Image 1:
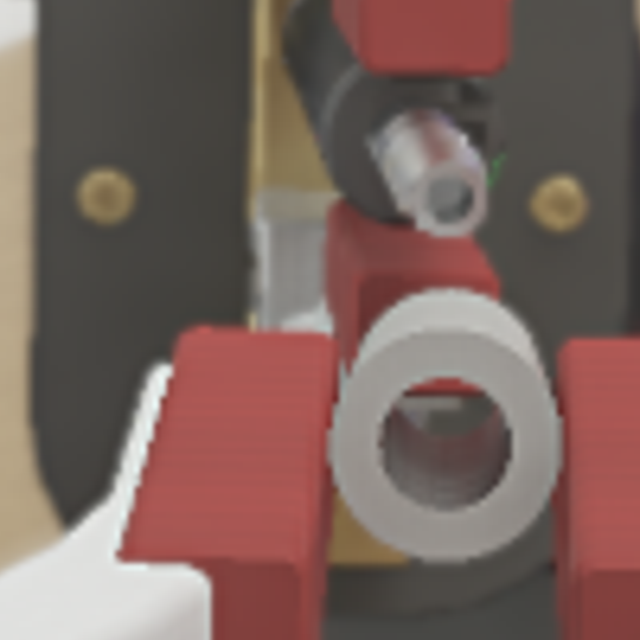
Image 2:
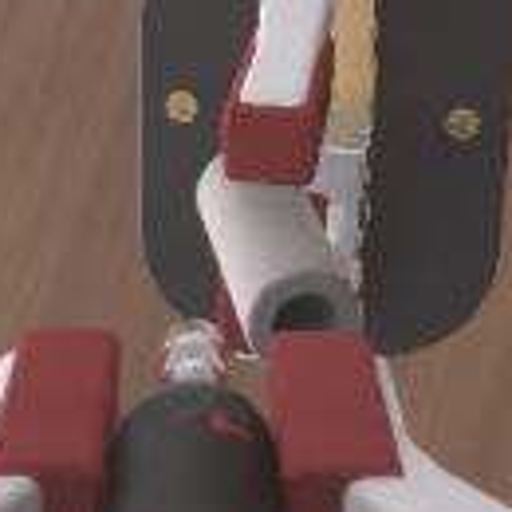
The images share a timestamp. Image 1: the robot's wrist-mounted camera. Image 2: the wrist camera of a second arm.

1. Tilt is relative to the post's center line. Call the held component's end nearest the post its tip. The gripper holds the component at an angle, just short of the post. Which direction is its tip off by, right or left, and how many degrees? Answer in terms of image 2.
Right, 7 degrees
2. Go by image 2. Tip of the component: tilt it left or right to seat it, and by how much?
Left by 7°
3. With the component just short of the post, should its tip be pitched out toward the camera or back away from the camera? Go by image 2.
Out toward the camera
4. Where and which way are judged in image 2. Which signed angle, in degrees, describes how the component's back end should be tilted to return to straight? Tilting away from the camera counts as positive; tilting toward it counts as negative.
+7°
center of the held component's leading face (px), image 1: (447, 383)
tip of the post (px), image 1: (449, 199)
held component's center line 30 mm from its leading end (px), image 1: (446, 437)
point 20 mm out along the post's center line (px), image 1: (486, 261)
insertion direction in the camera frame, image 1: [-0.12, -0.14, 0.98]
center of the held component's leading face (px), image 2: (305, 324)
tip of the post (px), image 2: (194, 342)
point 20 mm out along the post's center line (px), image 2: (195, 273)
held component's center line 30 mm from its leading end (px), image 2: (252, 204)
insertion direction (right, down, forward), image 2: [0.00, 0.25, -0.97]
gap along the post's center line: 0.45 cm
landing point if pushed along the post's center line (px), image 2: (308, 341)
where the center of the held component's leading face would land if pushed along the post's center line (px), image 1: (440, 366)
